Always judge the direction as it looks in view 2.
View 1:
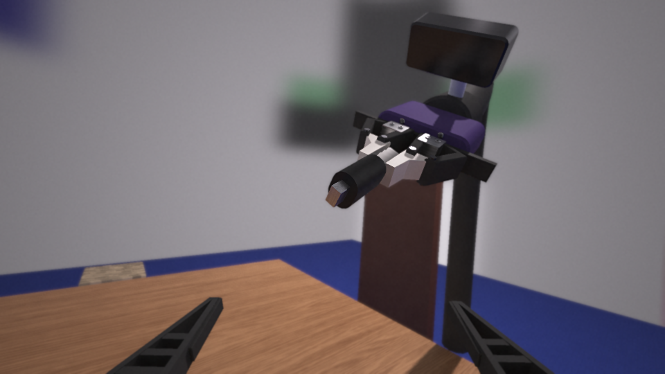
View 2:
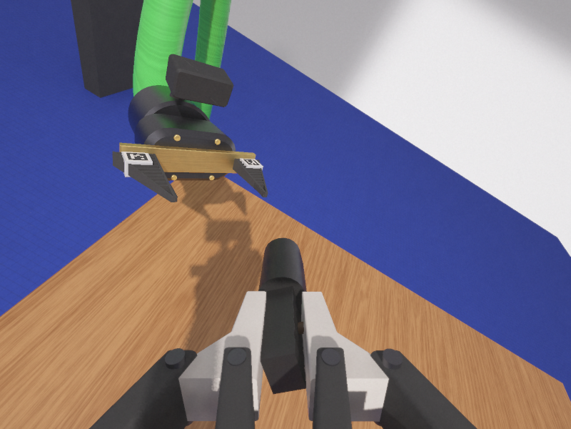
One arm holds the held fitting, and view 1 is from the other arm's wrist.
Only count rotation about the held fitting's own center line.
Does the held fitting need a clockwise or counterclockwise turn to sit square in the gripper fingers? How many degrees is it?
clockwise, 14°
